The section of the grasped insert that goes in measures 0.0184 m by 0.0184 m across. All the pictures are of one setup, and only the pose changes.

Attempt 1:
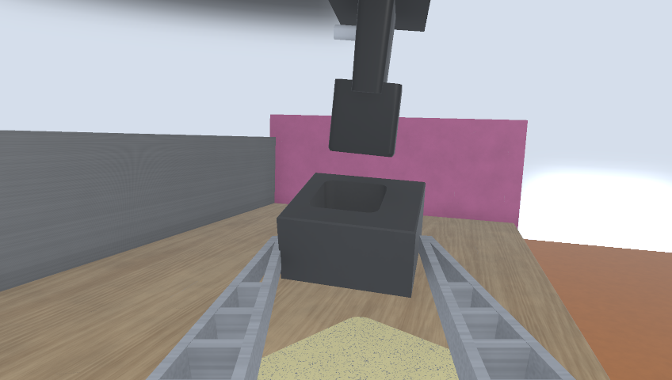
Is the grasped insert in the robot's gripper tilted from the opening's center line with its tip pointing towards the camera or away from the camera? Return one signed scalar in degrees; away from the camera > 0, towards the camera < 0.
-17
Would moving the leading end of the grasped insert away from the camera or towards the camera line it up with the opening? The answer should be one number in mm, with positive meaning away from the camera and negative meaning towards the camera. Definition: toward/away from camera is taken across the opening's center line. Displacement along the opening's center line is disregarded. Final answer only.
-3.3
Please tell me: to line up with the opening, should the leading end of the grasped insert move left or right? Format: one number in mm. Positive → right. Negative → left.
-3.8
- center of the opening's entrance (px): [349, 195]
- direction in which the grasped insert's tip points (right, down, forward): [-0.10, 0.99, 0.12]

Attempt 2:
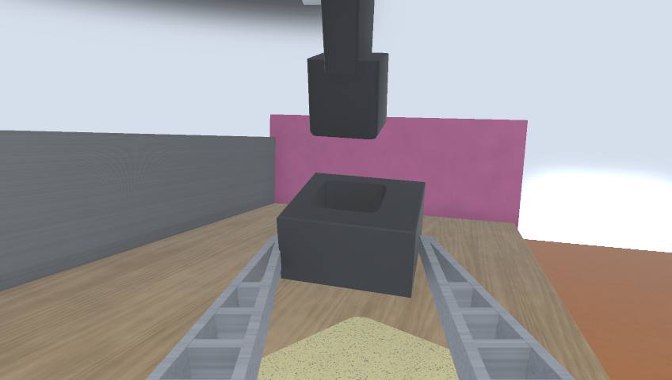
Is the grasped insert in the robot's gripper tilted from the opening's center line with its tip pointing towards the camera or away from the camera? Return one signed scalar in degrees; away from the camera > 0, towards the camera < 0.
0
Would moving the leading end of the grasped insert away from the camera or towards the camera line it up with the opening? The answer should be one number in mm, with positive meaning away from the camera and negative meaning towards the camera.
0.0
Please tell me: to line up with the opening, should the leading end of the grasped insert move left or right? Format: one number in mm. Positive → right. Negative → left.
0.0
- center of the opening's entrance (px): [349, 195]
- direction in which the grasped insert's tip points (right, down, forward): [0.01, 0.91, 0.41]

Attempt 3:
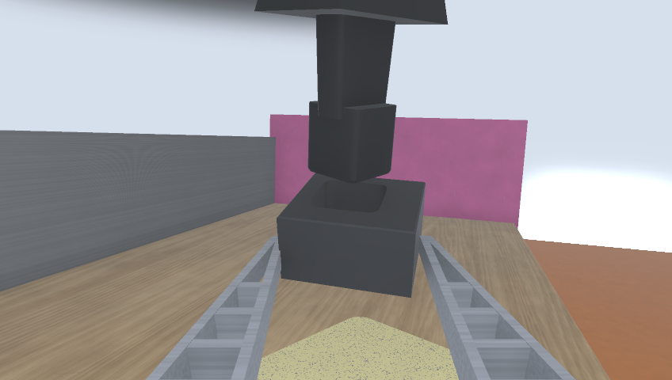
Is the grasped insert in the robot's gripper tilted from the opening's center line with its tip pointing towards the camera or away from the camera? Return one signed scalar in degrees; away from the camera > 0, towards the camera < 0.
-5
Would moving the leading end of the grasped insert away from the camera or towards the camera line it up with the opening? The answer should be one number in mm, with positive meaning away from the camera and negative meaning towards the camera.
0.0
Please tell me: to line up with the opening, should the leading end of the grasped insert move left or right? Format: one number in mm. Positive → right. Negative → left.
0.0
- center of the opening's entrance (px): [349, 195]
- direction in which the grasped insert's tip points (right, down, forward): [-0.04, 0.95, 0.32]

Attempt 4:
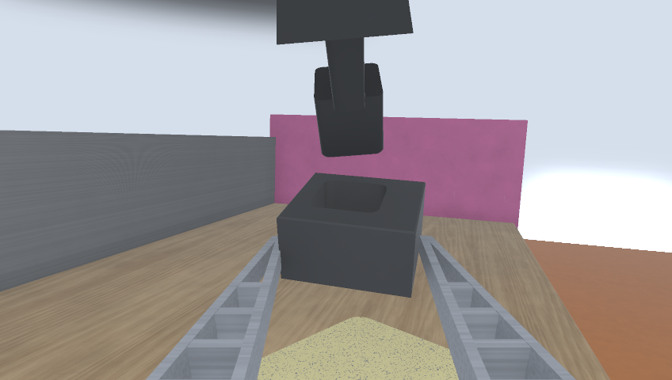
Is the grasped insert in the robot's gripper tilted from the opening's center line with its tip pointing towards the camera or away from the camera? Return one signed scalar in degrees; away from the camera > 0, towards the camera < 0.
20
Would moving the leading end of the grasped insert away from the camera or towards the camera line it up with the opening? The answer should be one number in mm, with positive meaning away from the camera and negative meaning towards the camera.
-10.9
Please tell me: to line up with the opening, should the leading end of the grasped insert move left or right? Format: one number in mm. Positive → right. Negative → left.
-0.5
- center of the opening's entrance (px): [349, 195]
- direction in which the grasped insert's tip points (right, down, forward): [0.08, 0.72, 0.69]

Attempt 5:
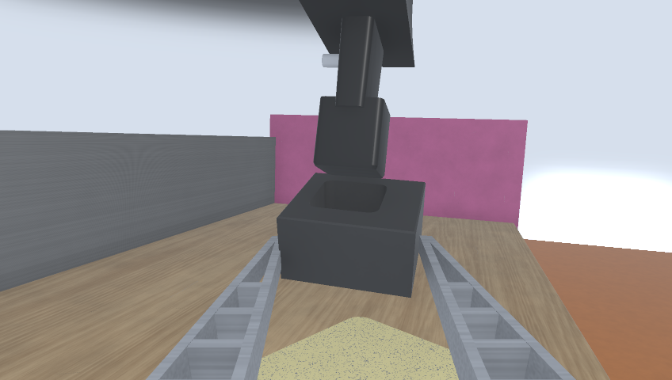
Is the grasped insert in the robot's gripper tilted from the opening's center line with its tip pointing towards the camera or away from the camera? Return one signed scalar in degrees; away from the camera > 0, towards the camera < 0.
-30
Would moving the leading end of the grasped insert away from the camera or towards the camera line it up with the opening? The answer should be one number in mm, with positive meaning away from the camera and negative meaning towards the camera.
-0.1
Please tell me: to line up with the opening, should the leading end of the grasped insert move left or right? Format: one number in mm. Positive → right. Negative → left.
-0.1
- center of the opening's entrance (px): [349, 195]
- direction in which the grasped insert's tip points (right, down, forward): [-0.10, 0.99, -0.10]

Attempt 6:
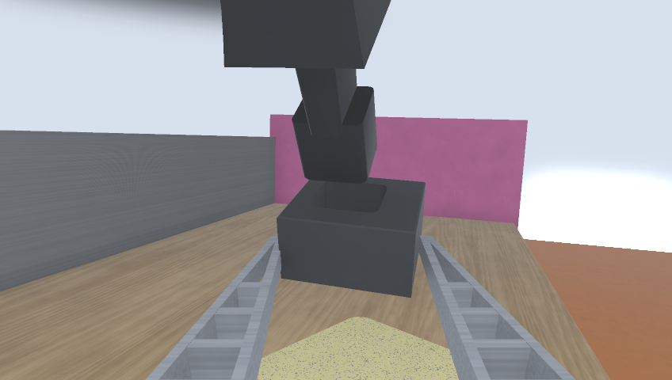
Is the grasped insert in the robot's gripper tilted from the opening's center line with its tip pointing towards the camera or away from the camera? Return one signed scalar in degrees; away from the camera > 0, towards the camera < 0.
19
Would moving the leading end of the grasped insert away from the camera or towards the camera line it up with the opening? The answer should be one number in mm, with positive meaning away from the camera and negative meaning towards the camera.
-0.5
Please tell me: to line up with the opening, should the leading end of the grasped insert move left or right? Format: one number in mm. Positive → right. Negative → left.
2.2
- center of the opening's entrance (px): [349, 195]
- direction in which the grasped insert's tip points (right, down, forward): [0.11, 0.72, 0.68]

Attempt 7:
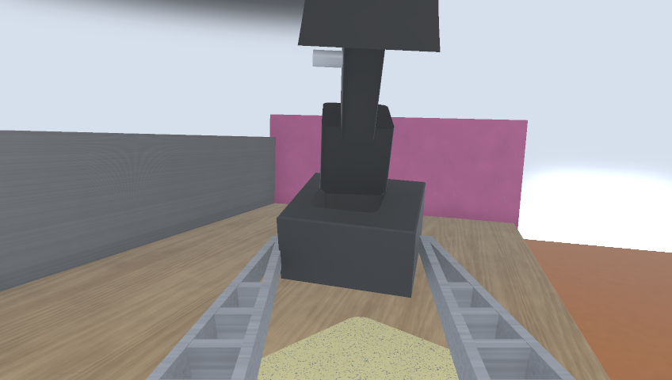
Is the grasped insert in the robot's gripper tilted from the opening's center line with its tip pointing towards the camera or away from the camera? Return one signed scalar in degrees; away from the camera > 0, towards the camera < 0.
7
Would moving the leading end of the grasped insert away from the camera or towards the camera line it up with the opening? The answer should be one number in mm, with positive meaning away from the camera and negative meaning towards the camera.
1.6
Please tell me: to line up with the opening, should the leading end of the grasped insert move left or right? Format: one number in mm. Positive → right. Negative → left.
-0.8
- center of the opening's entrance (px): [349, 195]
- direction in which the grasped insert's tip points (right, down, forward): [-0.05, 0.86, 0.51]

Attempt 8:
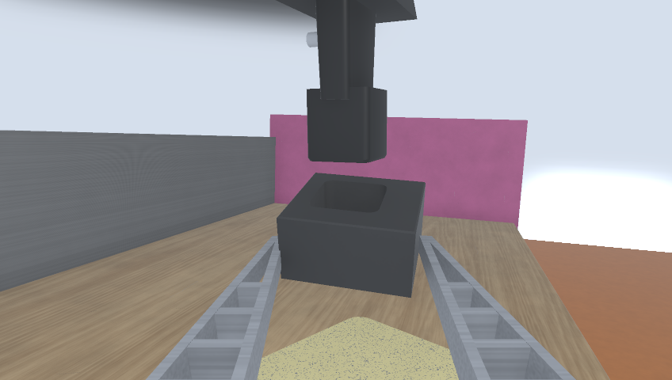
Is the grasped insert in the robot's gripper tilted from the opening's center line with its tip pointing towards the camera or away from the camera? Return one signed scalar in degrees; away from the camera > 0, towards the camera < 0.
-14
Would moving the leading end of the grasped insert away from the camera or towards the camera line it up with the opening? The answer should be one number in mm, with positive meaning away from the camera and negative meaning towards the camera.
-0.4
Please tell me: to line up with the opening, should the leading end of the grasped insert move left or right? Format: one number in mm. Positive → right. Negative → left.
0.3
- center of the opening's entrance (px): [349, 195]
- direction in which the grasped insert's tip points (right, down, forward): [0.01, 0.98, 0.17]
